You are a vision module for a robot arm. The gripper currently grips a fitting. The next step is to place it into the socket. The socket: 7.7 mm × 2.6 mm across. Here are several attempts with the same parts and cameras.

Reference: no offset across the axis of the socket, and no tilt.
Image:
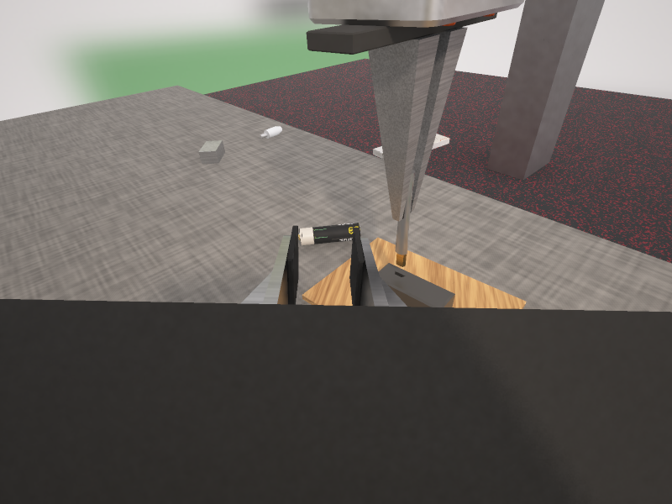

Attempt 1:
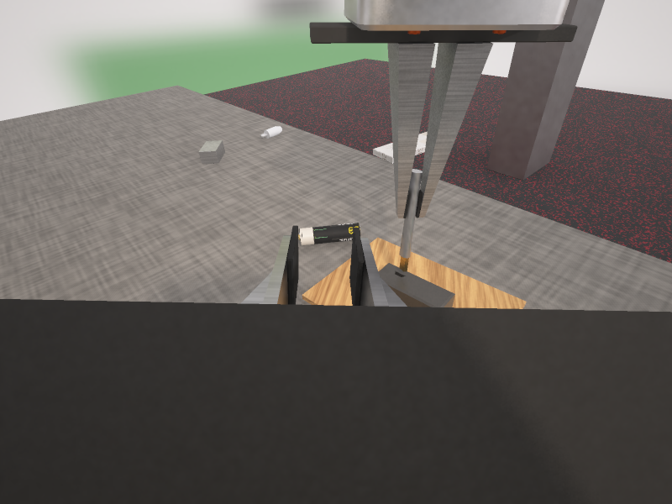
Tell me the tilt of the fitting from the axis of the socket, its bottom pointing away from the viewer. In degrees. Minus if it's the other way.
-9

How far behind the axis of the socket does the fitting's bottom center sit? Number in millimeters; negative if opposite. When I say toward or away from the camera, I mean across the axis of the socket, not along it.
-0.5

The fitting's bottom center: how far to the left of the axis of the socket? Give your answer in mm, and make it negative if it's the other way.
-2.0

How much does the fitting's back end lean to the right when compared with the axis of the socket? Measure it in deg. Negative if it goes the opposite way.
2
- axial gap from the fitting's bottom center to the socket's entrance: 4.8 mm

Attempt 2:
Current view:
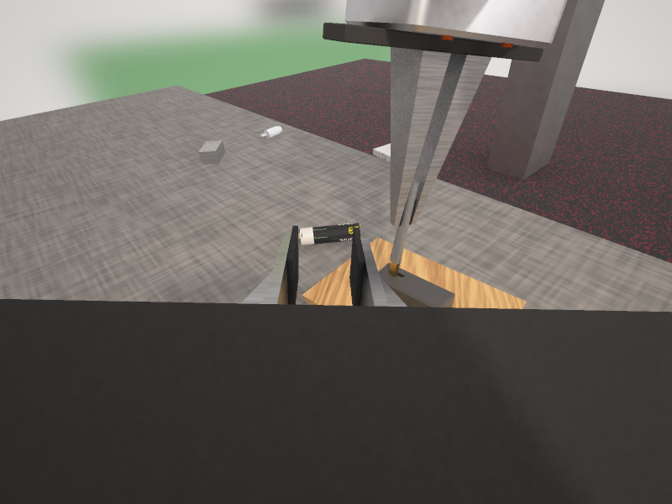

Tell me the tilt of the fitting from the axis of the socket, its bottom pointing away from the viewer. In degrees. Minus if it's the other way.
-7

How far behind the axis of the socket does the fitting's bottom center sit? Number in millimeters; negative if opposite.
-1.2

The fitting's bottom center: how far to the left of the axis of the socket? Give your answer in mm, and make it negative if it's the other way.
4.6

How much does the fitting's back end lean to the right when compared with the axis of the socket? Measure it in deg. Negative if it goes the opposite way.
7
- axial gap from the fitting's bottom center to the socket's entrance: 0.3 mm

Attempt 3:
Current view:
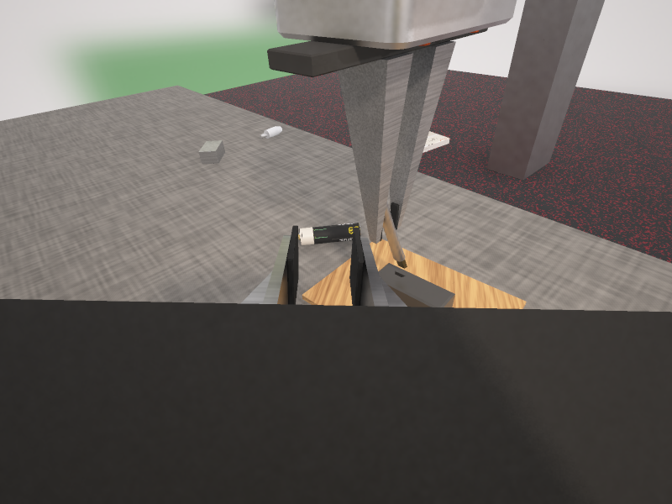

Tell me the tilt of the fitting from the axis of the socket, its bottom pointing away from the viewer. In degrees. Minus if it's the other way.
20

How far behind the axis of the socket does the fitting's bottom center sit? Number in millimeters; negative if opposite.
-0.9

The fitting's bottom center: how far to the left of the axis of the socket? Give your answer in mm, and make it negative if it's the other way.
-1.4

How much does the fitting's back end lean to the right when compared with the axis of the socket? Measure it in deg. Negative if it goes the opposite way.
-13
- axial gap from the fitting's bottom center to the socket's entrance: 8.1 mm

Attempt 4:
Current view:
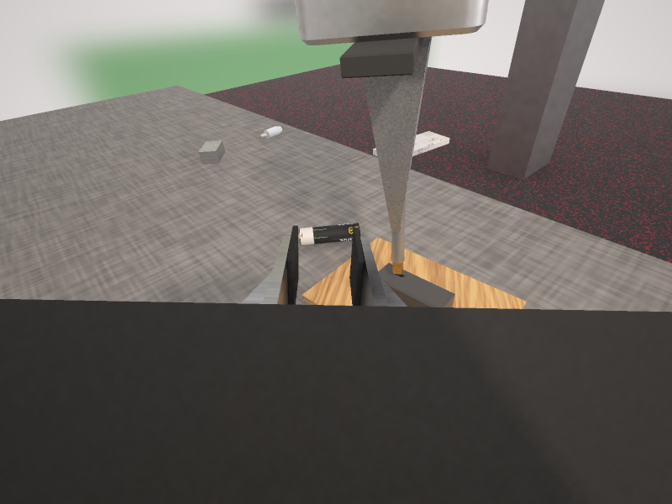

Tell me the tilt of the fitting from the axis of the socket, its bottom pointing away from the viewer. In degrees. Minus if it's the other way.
3

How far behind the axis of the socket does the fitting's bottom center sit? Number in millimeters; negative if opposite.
-8.0

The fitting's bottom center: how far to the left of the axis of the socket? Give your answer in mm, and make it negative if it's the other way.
1.1

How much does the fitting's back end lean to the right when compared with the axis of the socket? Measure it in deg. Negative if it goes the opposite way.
-3
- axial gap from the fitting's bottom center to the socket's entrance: 7.9 mm

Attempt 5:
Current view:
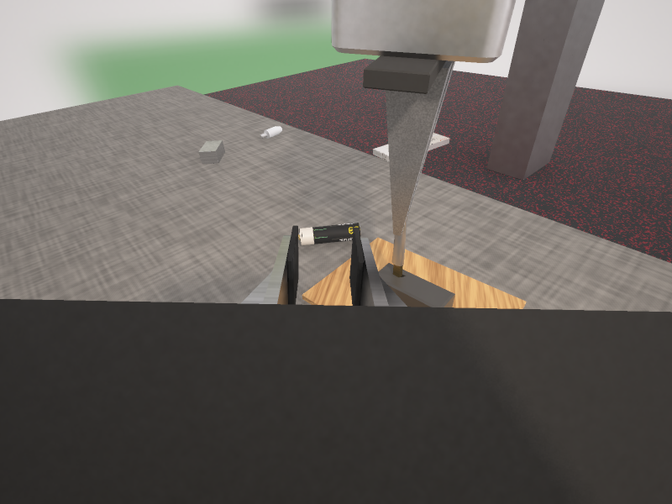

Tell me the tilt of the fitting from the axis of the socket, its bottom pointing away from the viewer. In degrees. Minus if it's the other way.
1

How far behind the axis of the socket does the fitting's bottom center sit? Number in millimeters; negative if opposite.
-1.4

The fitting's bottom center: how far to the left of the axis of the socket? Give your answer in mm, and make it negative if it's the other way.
1.6

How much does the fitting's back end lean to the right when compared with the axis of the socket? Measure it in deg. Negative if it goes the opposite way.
0
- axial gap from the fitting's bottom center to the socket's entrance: 0.2 mm

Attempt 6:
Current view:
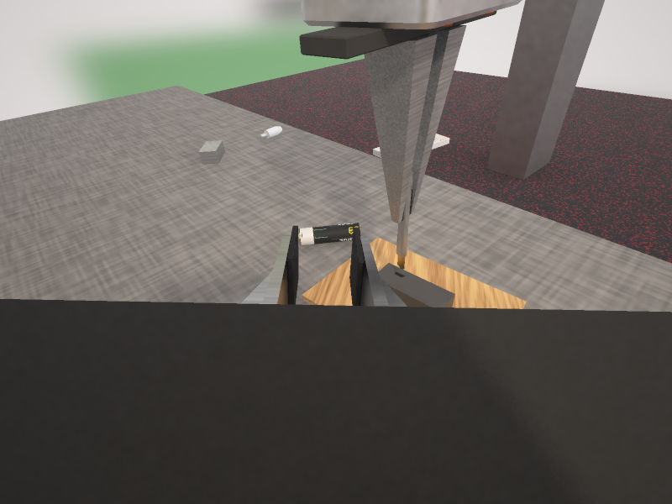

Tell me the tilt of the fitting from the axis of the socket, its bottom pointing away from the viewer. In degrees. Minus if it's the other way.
1

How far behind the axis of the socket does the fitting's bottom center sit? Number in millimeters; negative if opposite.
-2.3

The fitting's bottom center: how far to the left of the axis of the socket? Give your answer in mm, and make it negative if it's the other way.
-0.3

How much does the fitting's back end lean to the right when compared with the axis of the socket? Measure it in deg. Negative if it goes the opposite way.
-1
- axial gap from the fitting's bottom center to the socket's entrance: 8.9 mm

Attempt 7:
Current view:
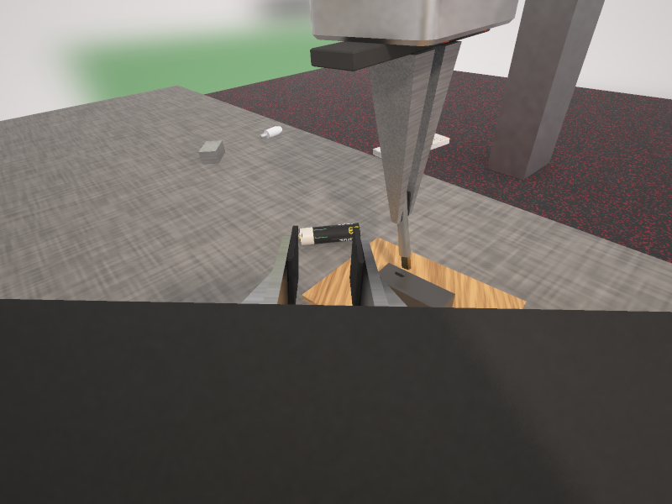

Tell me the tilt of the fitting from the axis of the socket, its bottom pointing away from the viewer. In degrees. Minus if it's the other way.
-4

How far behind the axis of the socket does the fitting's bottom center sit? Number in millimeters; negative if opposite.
4.0

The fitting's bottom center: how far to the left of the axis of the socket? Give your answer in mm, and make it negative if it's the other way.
-4.0

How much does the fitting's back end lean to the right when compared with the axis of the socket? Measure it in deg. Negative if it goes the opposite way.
-8
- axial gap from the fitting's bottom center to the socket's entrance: 2.5 mm
